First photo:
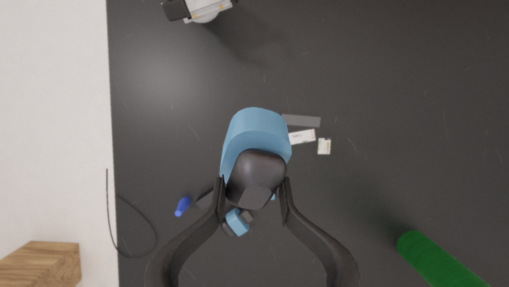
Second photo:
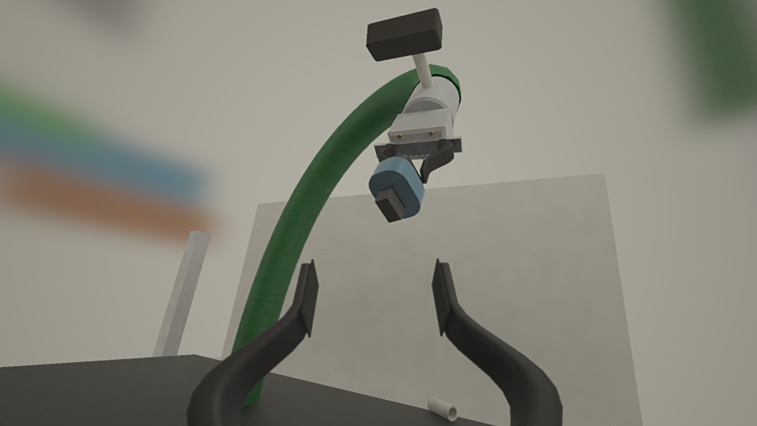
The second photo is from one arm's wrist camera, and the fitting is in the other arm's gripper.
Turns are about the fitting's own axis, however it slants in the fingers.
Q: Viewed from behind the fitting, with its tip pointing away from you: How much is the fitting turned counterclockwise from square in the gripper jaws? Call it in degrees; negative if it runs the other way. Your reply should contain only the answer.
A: -17.7

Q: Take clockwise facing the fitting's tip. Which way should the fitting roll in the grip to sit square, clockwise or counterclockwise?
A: clockwise

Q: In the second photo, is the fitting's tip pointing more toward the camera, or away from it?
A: toward

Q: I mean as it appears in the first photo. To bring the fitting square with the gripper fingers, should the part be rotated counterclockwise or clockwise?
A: counterclockwise

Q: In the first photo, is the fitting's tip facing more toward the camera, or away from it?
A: away

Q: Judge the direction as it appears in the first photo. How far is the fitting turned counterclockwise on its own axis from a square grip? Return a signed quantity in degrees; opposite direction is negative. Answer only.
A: -17.7
